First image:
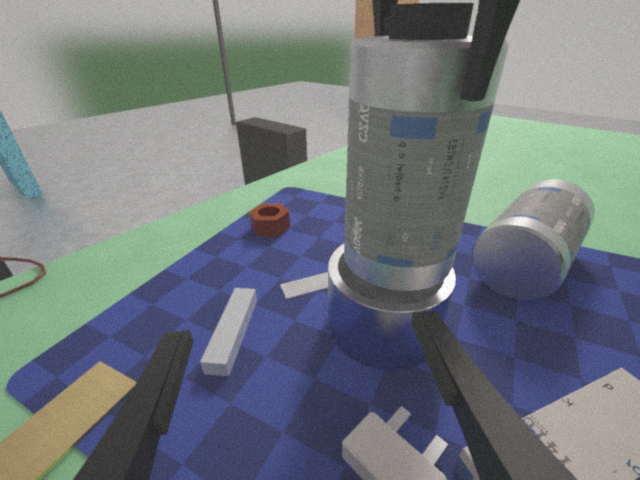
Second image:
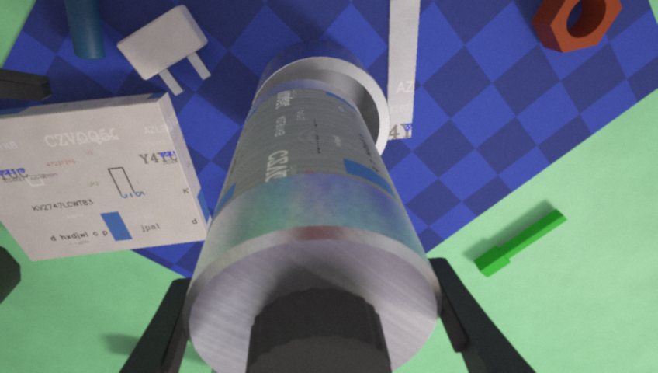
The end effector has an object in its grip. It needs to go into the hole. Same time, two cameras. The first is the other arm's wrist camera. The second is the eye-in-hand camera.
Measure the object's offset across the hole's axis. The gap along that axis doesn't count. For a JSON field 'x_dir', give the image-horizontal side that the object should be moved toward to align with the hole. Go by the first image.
left
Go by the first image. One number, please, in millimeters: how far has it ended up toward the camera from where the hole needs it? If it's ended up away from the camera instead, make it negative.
+9.3 mm
